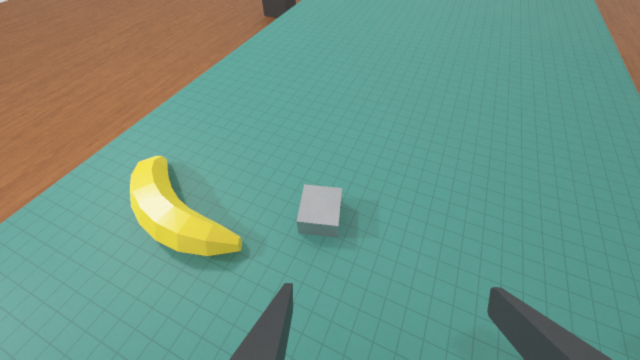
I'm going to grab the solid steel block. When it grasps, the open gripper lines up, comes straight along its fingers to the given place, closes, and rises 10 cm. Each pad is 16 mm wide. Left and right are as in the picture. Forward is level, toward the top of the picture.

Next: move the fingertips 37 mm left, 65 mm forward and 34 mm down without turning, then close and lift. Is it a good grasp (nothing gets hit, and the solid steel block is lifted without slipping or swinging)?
No.
